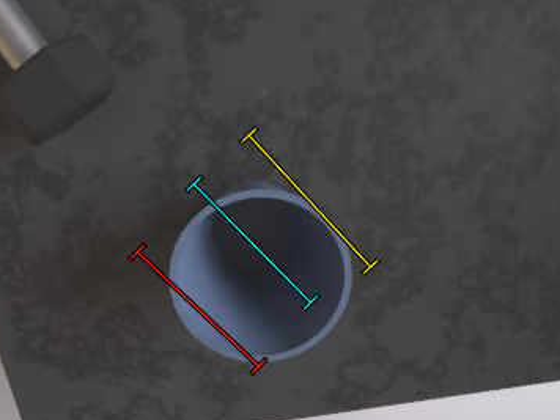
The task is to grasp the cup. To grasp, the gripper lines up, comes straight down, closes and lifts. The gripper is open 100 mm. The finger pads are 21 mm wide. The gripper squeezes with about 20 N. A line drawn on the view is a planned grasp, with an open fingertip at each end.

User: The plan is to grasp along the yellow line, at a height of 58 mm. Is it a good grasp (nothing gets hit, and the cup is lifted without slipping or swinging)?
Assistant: No.
